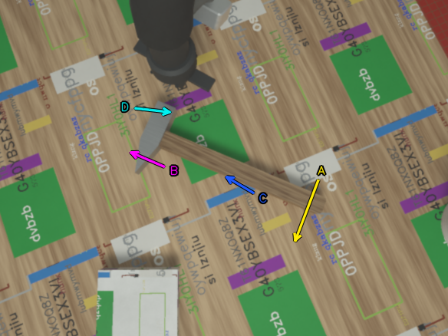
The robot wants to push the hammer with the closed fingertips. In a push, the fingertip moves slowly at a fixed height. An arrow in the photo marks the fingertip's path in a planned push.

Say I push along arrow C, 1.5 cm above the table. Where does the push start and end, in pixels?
From [253, 192] to [226, 177]

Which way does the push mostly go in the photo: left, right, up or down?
left

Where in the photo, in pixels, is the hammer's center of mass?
[166, 138]

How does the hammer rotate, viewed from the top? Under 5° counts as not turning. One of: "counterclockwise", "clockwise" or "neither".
neither
